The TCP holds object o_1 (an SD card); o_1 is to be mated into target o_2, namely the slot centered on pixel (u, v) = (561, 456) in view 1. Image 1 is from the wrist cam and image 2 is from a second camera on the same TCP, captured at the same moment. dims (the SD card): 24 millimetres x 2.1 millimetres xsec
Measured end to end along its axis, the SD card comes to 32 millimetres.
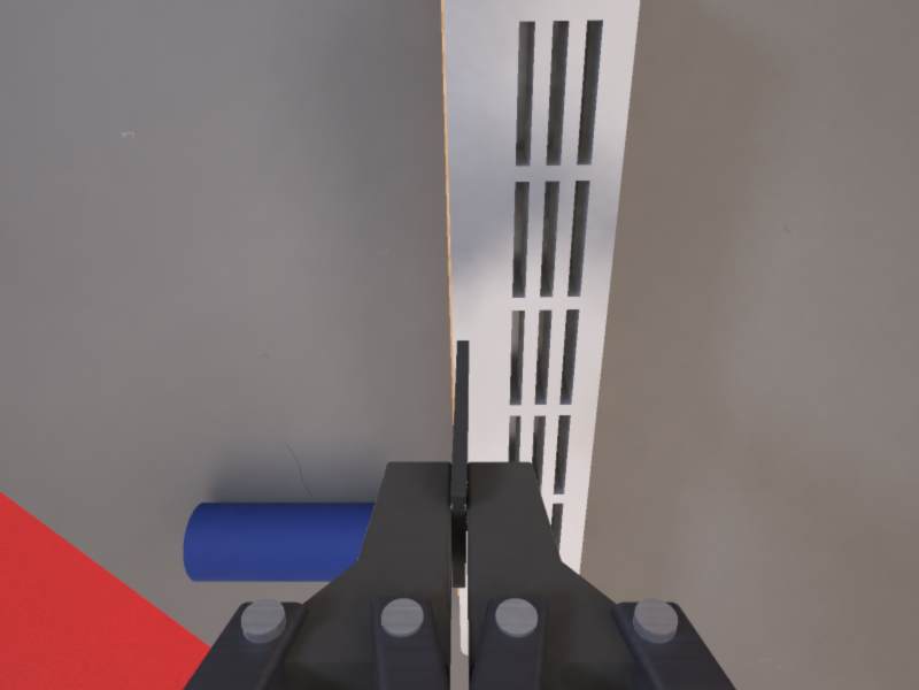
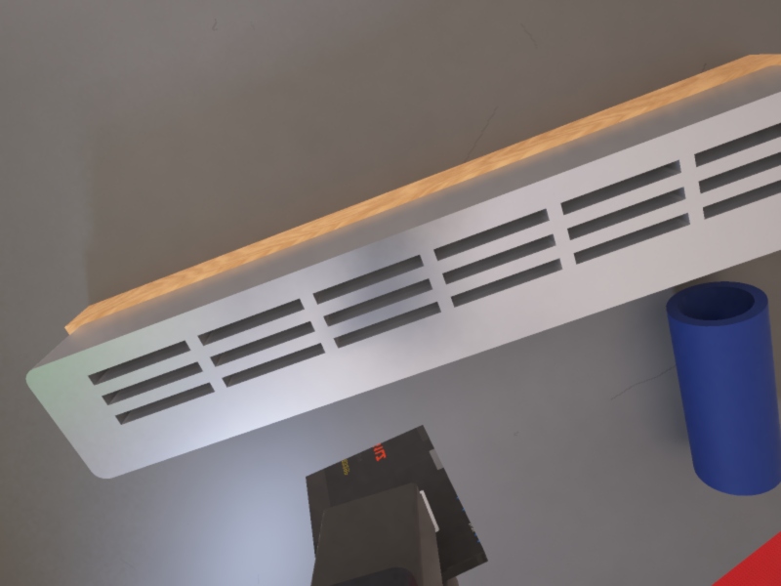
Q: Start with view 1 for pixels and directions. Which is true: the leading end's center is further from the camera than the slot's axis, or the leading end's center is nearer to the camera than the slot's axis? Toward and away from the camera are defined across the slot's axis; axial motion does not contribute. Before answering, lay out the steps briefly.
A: View 1: leading end at (463, 390), slot at (561, 456)
View 2: leading end at (366, 453), slot at (491, 235)
Let g be the gap along the axis, d the offset away from view 1's camera, and s the offset to the right in view 1
s ≈ -18.6 mm
In view 1 it looks -14.8 mm out along the axis: 0.65 g + 0.76 d + 0.07 s = -14.8
In view 2 it looks -42.2 mm across the axis (right is positive): 0.99 d + 0.15 s = -42.2
Solving: g = 25.8 mm, d = -39.8 mm
So: Nearer

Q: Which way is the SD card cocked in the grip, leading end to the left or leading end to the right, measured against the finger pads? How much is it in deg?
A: 1° right

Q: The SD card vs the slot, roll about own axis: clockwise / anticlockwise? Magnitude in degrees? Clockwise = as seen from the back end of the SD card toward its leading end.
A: 1° clockwise

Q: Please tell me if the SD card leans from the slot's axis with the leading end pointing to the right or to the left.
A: Right

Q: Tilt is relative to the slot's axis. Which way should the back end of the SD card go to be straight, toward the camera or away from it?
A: Toward the camera, by 10°.
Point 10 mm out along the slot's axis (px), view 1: (567, 484)
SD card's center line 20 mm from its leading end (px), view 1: (460, 478)
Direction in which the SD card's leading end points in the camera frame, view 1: [0.02, -0.65, 0.76]
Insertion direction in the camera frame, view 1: [0.00, -0.50, 0.87]
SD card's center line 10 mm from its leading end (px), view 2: (376, 488)
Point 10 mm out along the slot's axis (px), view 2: (501, 249)
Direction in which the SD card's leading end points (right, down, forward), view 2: [-0.22, -0.34, 0.92]
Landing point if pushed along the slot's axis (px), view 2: (367, 382)
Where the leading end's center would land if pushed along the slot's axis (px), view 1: (462, 323)
